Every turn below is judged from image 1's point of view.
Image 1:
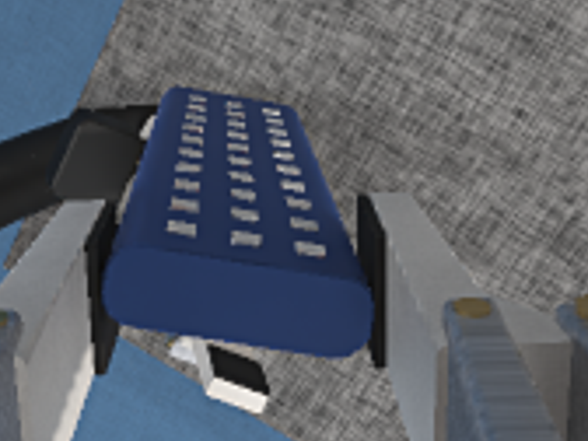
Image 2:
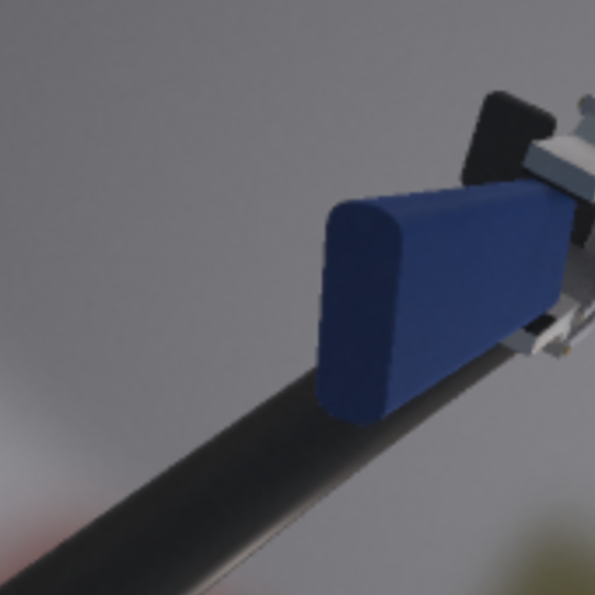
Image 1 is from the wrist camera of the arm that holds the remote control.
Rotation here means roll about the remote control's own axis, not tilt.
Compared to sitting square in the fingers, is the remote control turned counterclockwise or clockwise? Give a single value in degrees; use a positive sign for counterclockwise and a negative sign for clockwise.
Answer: -12

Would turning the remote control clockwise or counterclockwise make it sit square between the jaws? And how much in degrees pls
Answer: Counterclockwise, 12°
